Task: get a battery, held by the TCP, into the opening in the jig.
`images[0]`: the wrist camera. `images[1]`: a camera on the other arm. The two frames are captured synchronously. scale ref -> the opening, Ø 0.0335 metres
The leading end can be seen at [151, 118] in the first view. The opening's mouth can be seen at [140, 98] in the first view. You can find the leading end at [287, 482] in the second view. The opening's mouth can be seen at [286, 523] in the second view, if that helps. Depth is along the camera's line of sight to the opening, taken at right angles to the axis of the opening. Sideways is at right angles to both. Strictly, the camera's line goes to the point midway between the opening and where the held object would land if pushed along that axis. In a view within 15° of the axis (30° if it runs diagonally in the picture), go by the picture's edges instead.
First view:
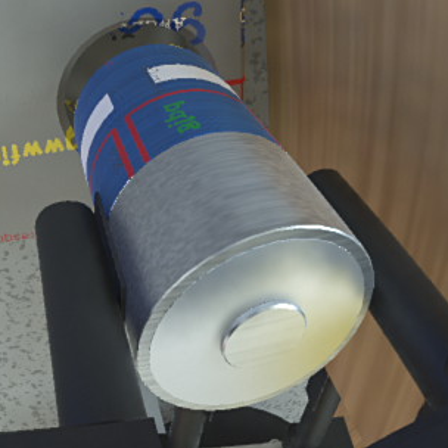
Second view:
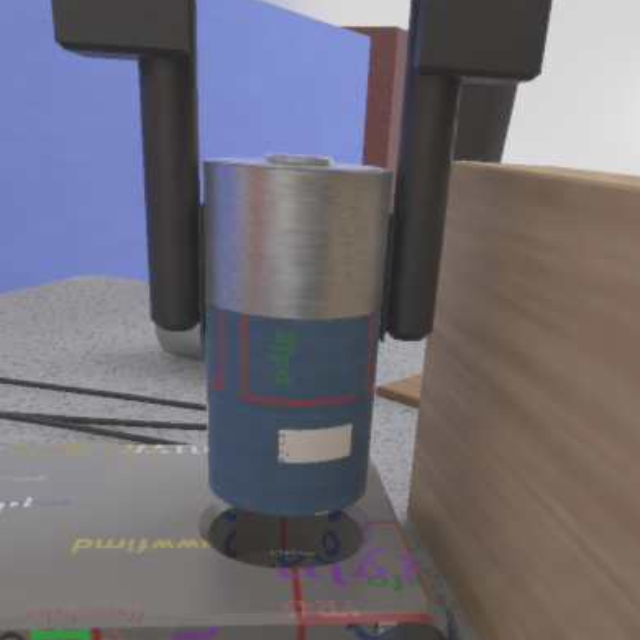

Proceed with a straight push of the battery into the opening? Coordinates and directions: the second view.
Yes. It's lined up and straight, so push it straight in.
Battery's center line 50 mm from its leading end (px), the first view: [235, 277]
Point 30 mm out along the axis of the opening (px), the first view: [178, 168]
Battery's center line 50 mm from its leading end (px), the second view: [296, 230]
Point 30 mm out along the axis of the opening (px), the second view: [291, 389]
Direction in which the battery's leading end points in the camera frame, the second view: [-0.05, 0.89, 0.45]
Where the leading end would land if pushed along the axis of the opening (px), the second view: [286, 523]
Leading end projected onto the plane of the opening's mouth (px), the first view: [140, 98]
